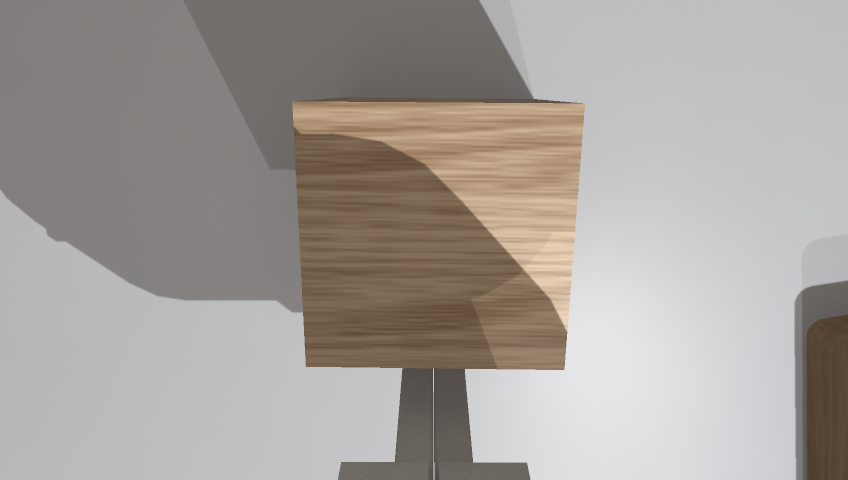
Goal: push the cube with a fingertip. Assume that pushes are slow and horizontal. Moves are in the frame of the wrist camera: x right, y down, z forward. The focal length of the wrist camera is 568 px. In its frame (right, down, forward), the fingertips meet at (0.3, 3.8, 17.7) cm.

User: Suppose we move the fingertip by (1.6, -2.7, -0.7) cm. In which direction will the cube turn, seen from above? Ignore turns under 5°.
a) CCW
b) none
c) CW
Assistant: a

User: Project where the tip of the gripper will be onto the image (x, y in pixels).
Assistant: (488, 276)

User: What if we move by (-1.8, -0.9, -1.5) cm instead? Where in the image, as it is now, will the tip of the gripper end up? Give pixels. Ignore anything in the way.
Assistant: (370, 341)
